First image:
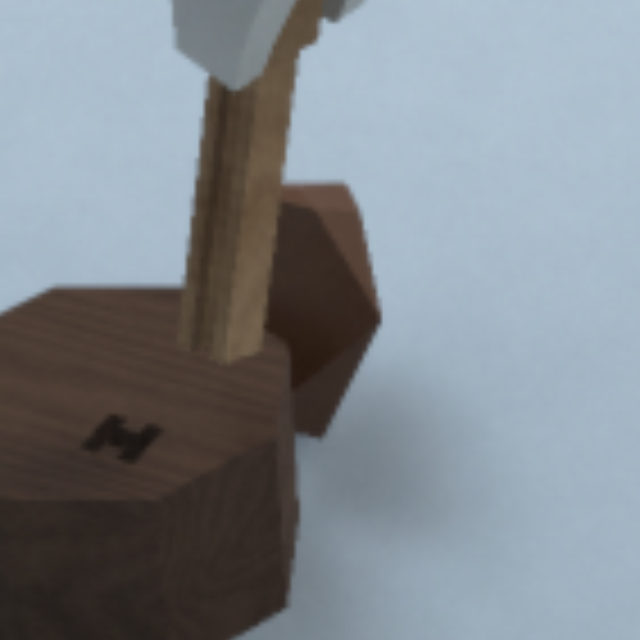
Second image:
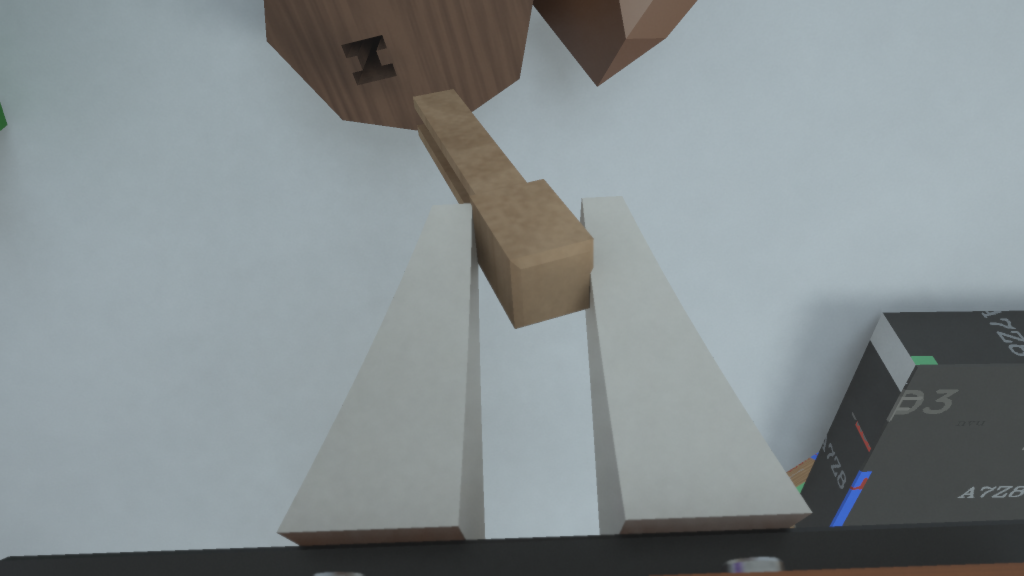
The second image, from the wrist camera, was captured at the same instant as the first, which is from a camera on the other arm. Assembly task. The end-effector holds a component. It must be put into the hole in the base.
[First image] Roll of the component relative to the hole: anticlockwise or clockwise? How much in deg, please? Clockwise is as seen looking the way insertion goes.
clockwise, 10°

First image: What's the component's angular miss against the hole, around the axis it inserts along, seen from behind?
10 degrees clockwise

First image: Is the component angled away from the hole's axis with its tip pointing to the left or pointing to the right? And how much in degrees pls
left, 11°

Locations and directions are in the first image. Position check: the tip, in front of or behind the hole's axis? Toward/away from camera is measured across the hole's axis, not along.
behind

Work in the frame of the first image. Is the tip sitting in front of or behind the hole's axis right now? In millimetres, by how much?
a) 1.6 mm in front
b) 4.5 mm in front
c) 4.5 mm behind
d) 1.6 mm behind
c

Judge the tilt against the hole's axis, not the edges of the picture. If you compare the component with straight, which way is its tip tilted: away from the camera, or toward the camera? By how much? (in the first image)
Toward the camera, 15 degrees

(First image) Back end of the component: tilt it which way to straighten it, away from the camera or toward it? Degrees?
Toward the camera, 15°
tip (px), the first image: (218, 350)
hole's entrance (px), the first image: (121, 438)
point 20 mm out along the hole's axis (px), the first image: (107, 315)
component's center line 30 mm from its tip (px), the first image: (245, 130)
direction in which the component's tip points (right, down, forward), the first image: [-0.12, 0.91, 0.40]
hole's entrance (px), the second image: (369, 60)
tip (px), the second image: (435, 112)
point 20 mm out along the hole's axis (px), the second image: (352, 105)
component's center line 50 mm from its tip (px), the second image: (528, 248)
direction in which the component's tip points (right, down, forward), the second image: [-0.34, -0.57, 0.75]
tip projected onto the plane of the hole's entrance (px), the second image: (439, 91)
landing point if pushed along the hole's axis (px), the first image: (223, 408)
